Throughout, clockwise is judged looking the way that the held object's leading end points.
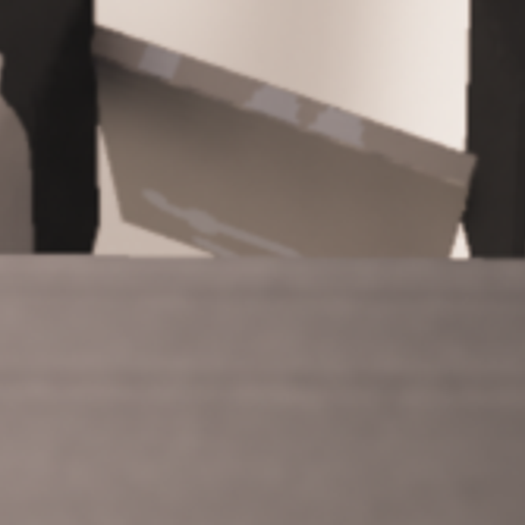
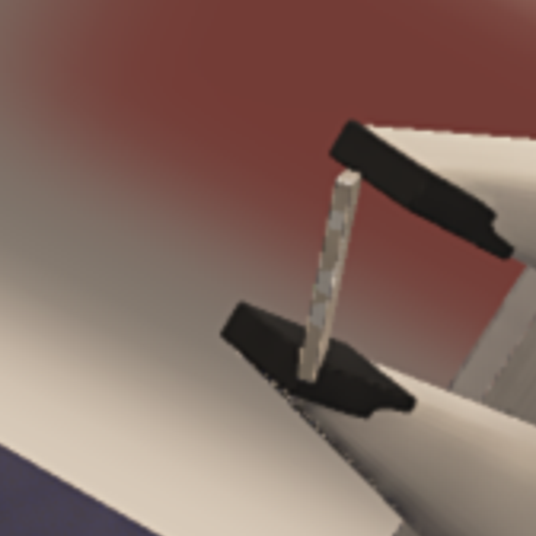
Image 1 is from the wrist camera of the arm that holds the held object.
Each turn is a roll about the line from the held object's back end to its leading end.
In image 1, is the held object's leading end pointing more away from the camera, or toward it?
away
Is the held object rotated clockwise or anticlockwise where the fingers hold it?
clockwise
